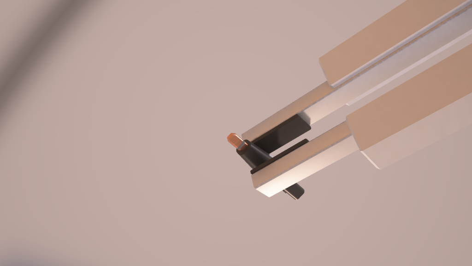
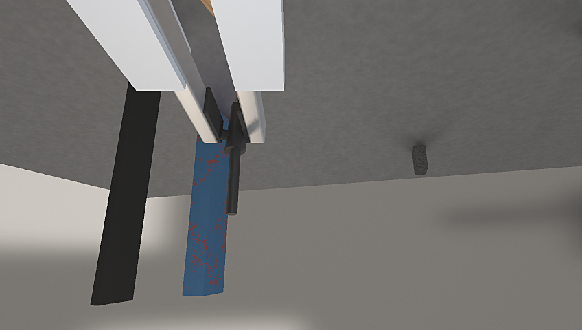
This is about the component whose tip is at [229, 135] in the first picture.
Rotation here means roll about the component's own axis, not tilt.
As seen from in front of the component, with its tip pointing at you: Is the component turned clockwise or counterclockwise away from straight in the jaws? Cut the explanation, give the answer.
Counterclockwise

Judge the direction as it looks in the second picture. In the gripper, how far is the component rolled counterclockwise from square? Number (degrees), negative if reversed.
-23

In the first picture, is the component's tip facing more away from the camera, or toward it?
Toward

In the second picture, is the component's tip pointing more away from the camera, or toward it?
Away
